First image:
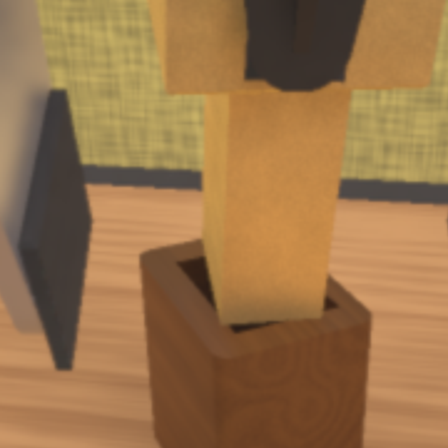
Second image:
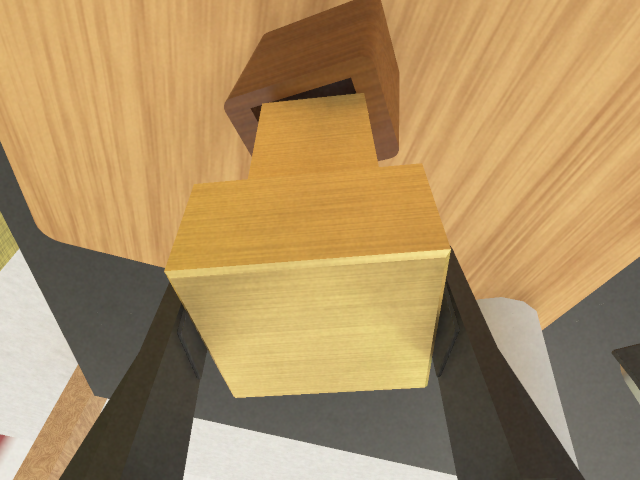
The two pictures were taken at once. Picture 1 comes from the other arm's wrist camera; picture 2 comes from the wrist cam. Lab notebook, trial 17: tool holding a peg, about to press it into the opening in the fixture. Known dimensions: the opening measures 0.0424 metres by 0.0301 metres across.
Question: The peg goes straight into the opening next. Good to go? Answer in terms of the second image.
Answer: No. Swing the peg's rear end 8° to the left and 5° away from the viewer, pivoting on its tip. Turn it 15° anticlockwise, as seen from its rear end. Shift the peg 2 mm to the left and 2 mm away from the viewer. Then push it straight in.

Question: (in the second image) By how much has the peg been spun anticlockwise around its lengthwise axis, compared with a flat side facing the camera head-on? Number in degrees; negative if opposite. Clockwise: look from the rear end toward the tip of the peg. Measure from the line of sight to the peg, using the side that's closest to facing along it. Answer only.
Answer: 6

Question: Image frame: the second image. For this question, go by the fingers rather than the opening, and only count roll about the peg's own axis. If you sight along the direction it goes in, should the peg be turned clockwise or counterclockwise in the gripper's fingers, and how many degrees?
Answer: Clockwise, 6 degrees
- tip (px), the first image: (258, 275)
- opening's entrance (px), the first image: (253, 283)
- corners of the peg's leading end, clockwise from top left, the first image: (202, 237), (291, 233), (321, 317), (220, 324)
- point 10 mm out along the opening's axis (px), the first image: (253, 251)
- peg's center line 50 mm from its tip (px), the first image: (270, 106)
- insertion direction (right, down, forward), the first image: [0.02, 0.86, 0.51]
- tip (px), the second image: (316, 129)
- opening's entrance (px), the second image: (312, 126)
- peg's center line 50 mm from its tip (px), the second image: (317, 211)
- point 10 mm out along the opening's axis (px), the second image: (309, 140)
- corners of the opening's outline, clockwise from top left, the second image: (250, 108), (351, 77), (373, 144), (281, 166)
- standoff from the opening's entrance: 4 mm
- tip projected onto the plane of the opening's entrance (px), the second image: (317, 124)
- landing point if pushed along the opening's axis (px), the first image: (258, 287)

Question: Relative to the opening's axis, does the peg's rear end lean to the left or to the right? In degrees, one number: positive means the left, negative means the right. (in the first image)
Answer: -4

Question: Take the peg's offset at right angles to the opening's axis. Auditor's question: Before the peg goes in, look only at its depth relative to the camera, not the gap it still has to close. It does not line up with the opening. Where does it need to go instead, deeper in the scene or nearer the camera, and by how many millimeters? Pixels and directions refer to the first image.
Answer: Deeper in the scene, 2 mm
